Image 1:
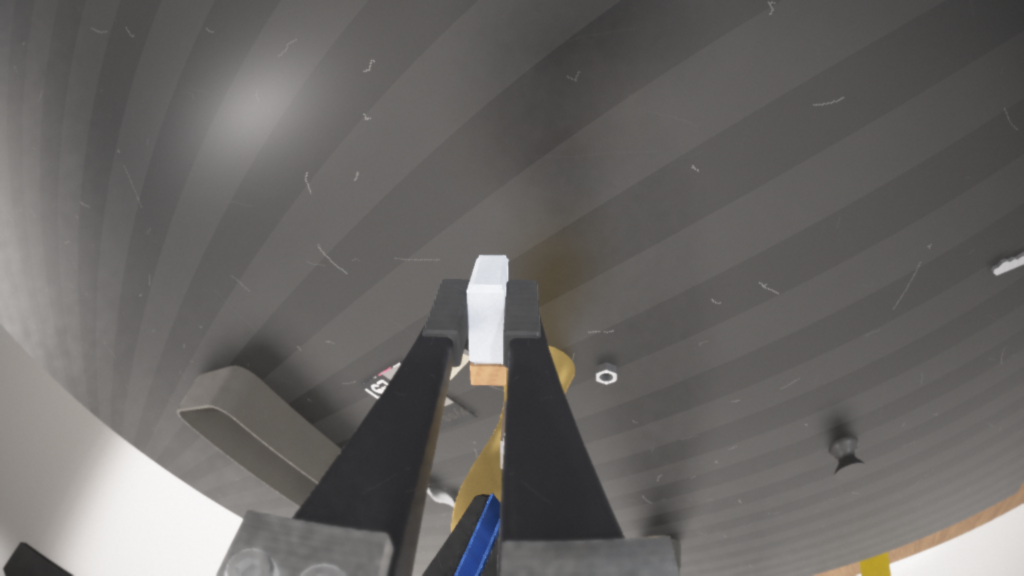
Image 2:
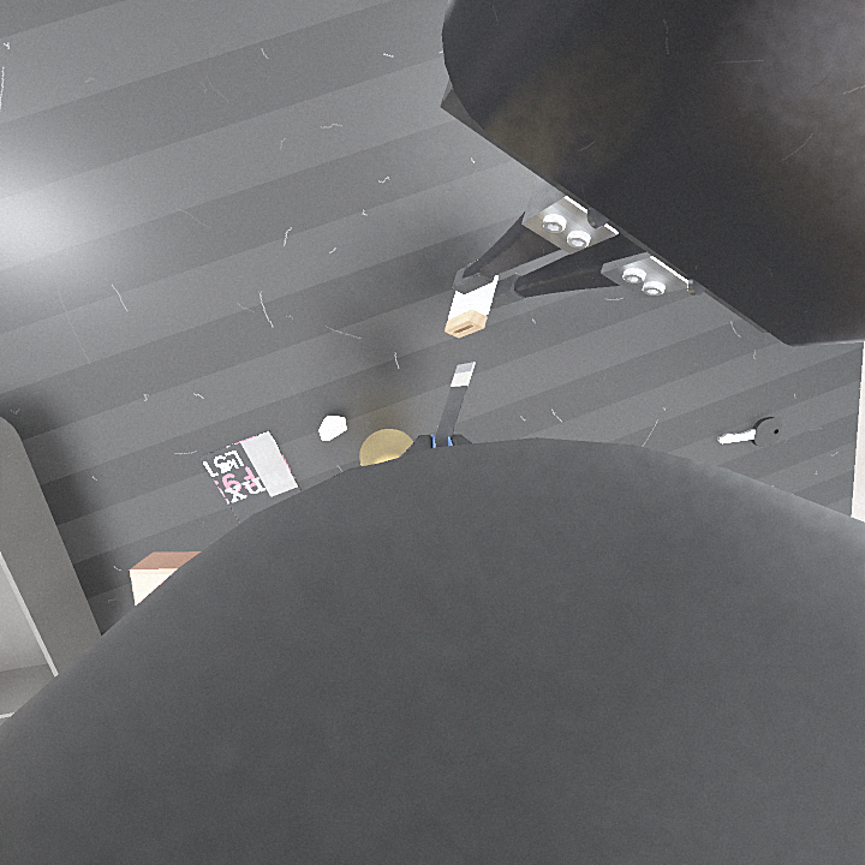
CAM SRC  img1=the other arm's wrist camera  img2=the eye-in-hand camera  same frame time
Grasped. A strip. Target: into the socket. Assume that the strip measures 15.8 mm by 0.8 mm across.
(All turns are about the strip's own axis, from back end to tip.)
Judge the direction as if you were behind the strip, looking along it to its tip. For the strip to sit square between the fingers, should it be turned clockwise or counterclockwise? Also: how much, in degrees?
counterclockwise, 21 degrees
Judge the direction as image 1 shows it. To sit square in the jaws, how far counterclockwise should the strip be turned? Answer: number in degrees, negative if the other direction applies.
-21
